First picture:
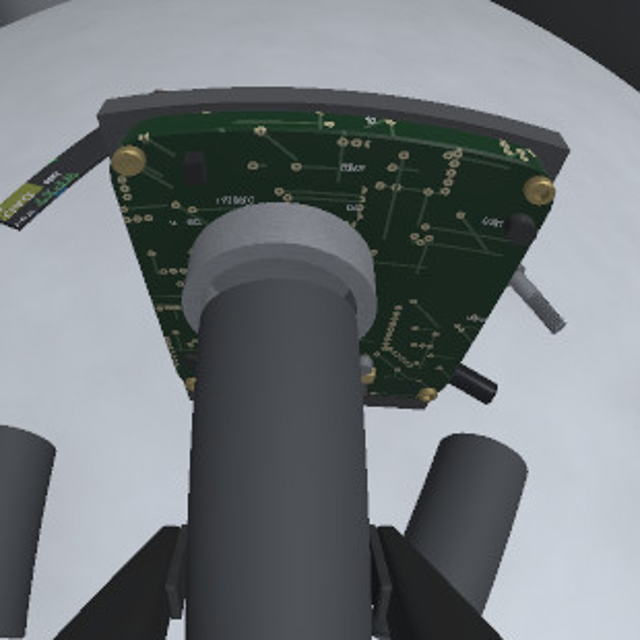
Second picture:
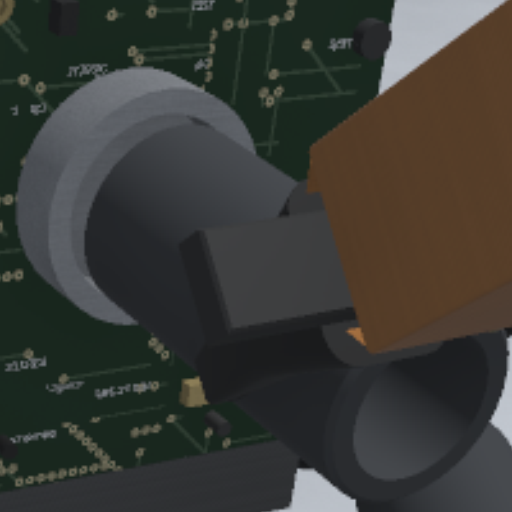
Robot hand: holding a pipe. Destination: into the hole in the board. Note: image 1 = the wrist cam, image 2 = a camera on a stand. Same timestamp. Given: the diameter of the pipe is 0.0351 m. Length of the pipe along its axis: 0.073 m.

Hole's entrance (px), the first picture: (278, 311)
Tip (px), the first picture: (278, 326)
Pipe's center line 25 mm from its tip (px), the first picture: (278, 429)
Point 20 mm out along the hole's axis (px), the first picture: (275, 386)
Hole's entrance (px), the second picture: (155, 210)
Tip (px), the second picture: (167, 219)
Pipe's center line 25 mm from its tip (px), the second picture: (245, 277)
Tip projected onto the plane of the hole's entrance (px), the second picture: (155, 210)
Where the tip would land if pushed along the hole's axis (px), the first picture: (278, 311)

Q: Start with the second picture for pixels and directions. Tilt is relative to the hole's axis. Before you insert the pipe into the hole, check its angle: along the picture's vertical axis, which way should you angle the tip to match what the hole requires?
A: Down

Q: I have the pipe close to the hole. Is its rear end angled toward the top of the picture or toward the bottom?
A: Bottom

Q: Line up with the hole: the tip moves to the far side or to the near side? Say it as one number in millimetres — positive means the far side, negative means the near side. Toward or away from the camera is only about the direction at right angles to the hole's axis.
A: 0.0

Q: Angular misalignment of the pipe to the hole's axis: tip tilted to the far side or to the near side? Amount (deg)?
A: 4° to the near side

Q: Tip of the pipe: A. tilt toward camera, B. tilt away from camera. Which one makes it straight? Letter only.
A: B
